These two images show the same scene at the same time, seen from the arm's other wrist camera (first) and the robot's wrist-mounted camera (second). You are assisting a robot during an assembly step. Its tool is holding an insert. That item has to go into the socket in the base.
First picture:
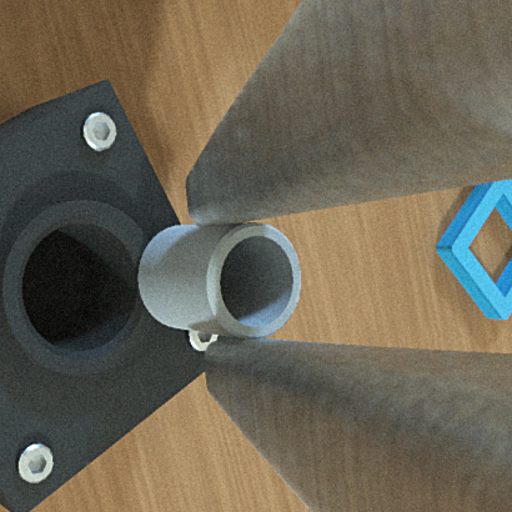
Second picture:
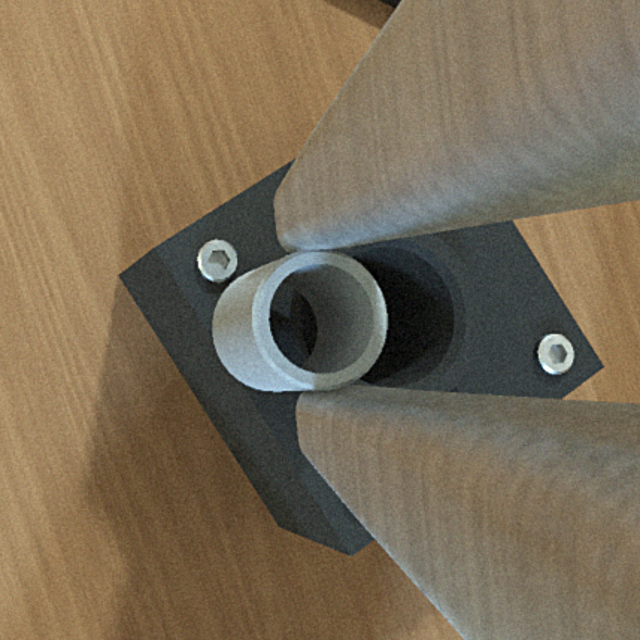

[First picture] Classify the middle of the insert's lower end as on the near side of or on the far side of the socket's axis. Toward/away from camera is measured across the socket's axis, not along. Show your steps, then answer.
The first picture: leading end at (182, 276), socket at (84, 287)
The second picture: leading end at (272, 329), socket at (392, 316)
Let g be the gap along the axis, d the offset away from the first picture's camera, and s the offset downward in the first picture
s ≈ -2.6 mm
In the first picture it looks 13.5 mm out along the axis: 0.45 g + 0.89 d + 0.02 s = 13.5
In the second picture it looks -13.8 mm out along the axis: 0.42 g - 0.88 d + 0.22 s = -13.8
Solving: g = 0.2 mm, d = 15.1 mm
So: far side
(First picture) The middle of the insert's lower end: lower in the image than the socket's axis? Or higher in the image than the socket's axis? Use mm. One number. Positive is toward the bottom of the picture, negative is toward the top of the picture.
-2.6
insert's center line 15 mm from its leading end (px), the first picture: (249, 280)
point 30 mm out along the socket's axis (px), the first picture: (218, 301)
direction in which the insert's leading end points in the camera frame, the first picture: [-0.45, -0.02, 0.89]
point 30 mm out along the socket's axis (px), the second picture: (529, 290)
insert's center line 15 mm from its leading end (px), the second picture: (316, 319)
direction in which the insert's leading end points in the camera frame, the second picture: [-0.19, 0.10, 0.98]
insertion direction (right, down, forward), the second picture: [-0.19, 0.10, 0.98]
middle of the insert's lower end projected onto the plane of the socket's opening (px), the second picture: (271, 329)
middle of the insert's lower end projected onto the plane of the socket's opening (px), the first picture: (182, 276)
